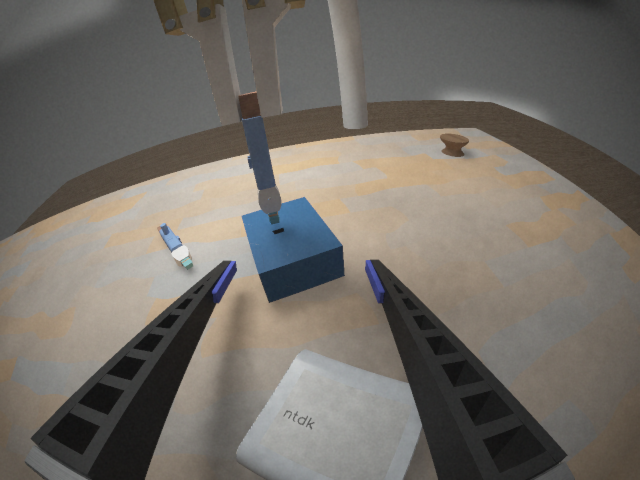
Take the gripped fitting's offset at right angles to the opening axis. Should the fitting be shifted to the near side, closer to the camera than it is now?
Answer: Yes

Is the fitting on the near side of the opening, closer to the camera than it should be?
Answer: No

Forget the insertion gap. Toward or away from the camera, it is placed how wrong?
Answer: Too far away from the camera
